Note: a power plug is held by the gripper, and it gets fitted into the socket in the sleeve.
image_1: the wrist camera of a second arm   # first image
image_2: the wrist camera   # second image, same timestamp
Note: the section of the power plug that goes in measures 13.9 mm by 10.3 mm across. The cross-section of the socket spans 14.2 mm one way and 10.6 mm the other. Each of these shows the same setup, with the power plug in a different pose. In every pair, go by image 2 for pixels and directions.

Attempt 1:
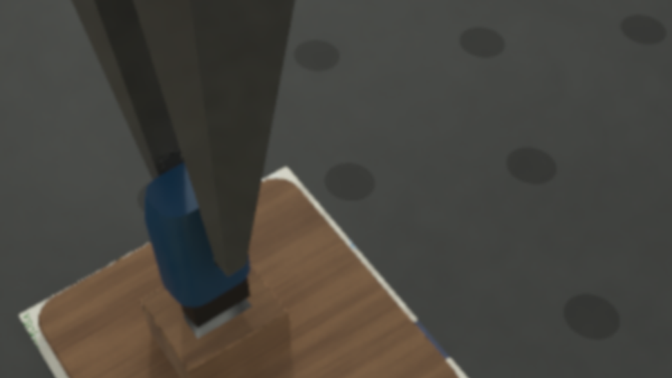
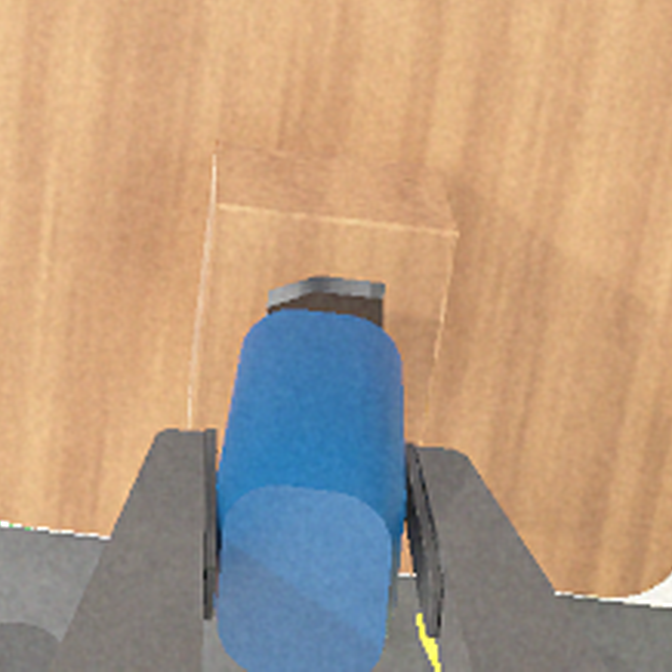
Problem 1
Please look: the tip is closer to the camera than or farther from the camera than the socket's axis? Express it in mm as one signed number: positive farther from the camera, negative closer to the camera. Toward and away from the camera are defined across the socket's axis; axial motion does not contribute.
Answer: 0
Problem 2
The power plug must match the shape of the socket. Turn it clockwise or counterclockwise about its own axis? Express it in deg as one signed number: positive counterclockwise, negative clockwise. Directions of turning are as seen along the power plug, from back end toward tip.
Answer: -3
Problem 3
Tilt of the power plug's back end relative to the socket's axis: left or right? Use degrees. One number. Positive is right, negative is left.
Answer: -5
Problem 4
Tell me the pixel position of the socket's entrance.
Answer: (318, 345)

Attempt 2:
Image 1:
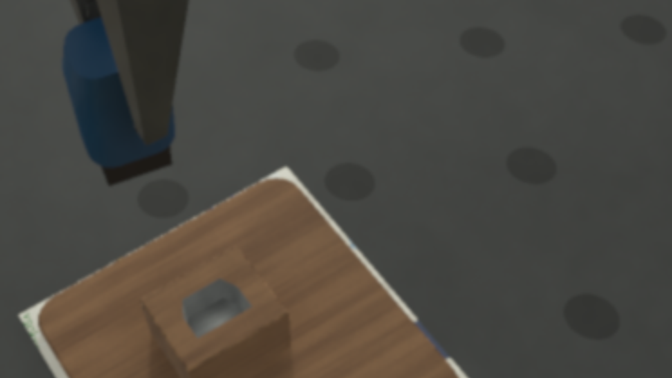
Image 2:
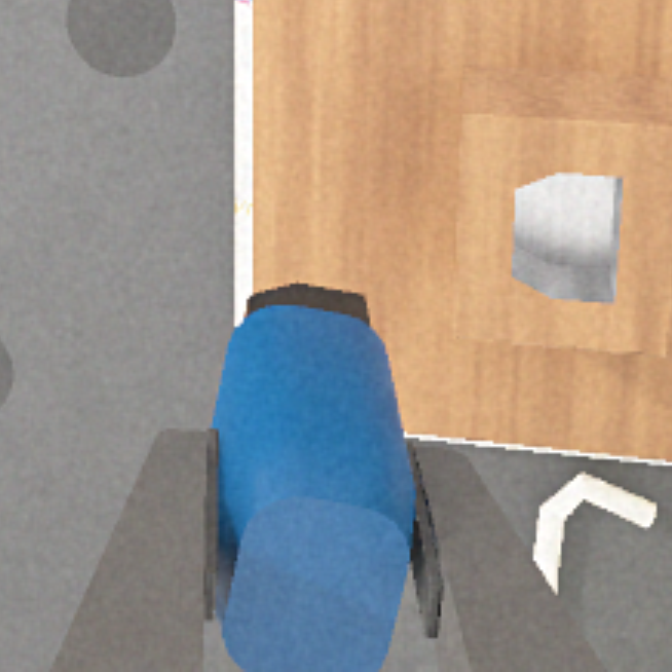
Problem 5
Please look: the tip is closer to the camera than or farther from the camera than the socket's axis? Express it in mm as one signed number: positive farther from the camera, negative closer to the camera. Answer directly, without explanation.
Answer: 2
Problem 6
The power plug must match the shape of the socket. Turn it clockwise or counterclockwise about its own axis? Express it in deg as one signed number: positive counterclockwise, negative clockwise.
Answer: 11
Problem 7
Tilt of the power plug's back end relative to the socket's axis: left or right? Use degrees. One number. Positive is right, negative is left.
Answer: 9
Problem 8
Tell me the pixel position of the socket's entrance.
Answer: (565, 237)

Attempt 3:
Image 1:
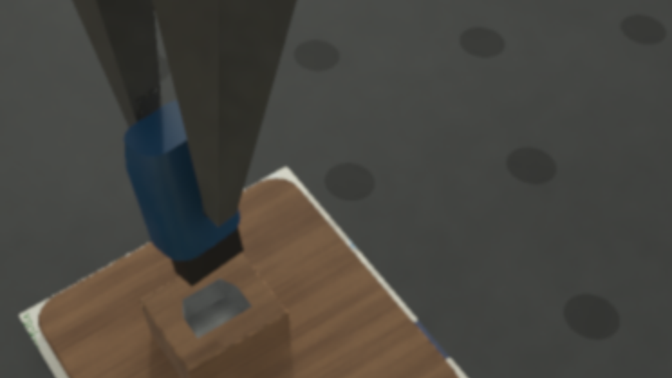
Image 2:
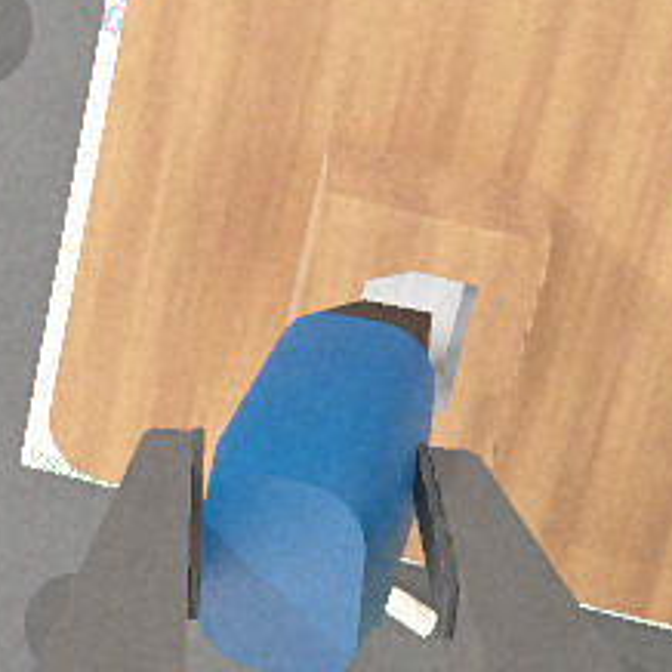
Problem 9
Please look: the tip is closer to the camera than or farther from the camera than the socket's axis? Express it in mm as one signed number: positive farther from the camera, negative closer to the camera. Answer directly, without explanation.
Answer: -3
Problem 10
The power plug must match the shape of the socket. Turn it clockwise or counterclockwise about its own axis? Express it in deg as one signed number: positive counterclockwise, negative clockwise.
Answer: -8
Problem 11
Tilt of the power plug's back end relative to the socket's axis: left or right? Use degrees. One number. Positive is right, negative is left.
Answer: -11
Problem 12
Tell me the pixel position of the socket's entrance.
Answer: (408, 338)

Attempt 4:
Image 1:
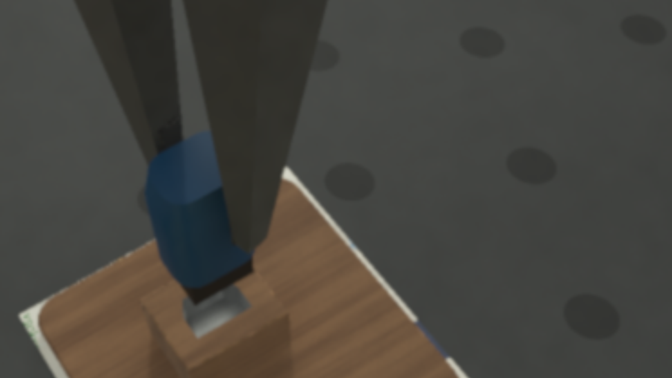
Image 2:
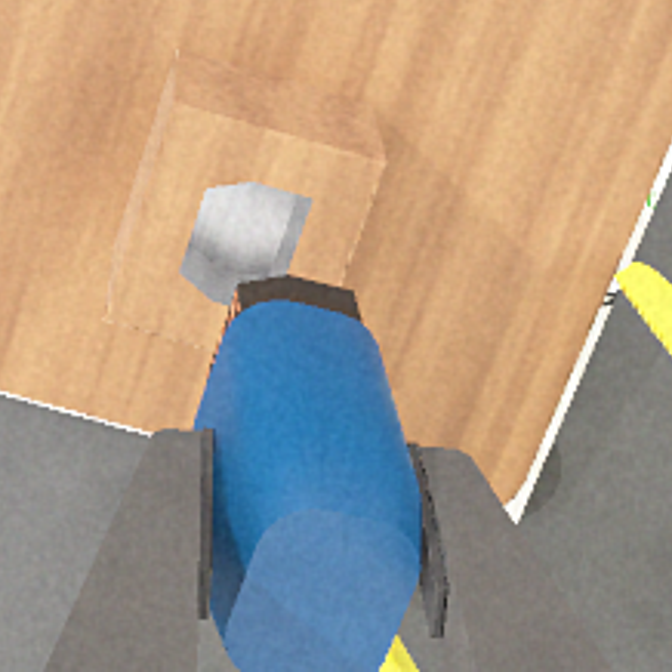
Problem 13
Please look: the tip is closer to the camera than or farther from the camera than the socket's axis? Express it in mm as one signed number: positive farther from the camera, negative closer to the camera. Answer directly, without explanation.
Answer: 1
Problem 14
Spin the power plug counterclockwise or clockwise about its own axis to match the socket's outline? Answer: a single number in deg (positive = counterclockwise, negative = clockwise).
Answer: 0
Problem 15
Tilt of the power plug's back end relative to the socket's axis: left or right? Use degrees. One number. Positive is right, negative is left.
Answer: 3
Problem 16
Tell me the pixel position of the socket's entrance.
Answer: (242, 245)

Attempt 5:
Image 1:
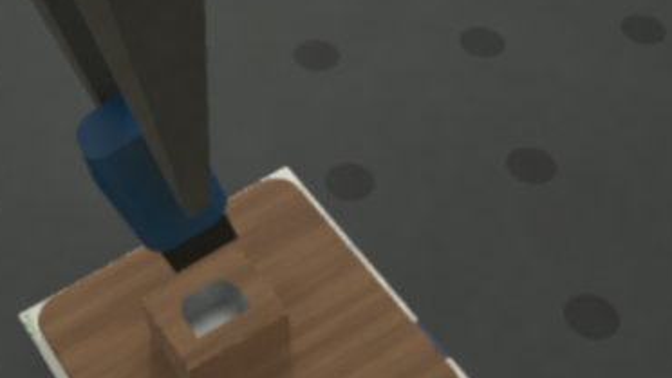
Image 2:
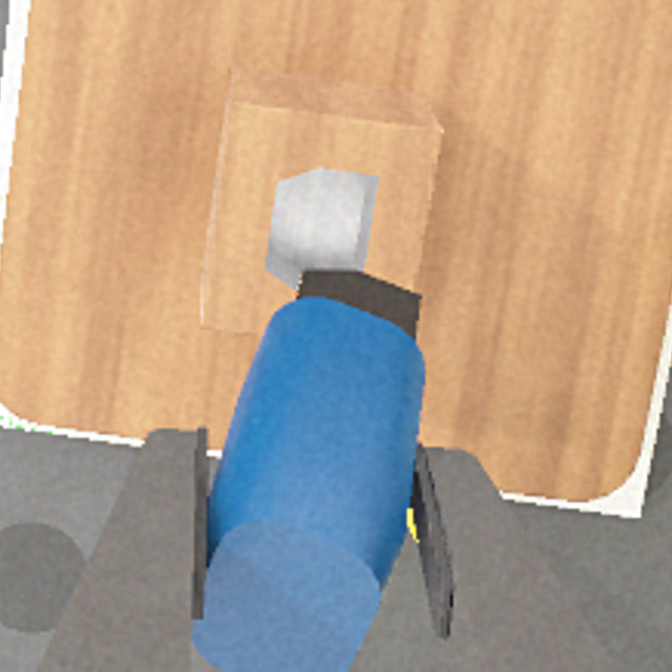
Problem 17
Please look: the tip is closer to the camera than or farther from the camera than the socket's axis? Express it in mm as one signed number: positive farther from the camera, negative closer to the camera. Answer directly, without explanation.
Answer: 0
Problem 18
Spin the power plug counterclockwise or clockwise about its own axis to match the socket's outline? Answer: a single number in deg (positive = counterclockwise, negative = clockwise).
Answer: 10
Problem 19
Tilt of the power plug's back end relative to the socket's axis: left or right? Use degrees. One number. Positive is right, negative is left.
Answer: -14
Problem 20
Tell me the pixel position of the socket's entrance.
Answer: (319, 232)
